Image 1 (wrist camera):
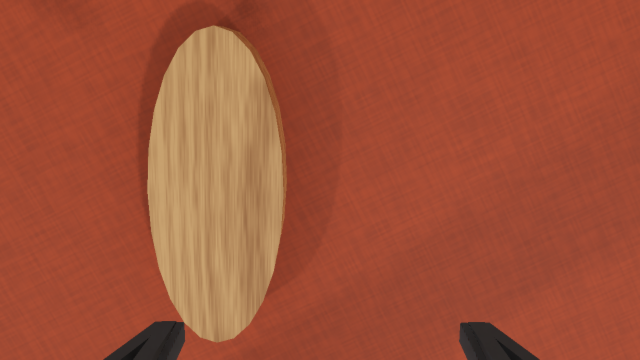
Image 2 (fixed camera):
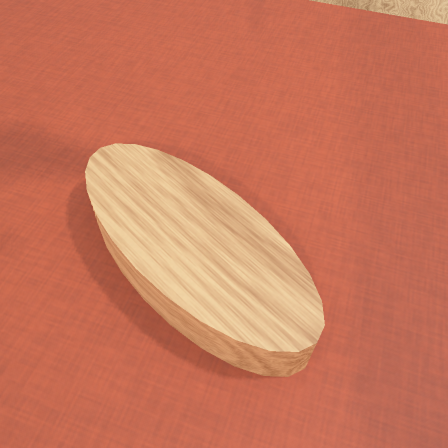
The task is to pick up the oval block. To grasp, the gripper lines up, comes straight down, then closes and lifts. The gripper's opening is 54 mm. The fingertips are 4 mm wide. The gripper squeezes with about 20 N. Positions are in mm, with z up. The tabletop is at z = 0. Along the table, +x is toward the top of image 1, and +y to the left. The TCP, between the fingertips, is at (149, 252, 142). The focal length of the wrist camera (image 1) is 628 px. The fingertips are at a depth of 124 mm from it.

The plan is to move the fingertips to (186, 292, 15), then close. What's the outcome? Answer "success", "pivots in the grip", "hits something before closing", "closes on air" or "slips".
success

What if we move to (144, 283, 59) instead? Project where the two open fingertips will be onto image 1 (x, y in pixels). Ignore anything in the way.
(143, 229) and (308, 229)
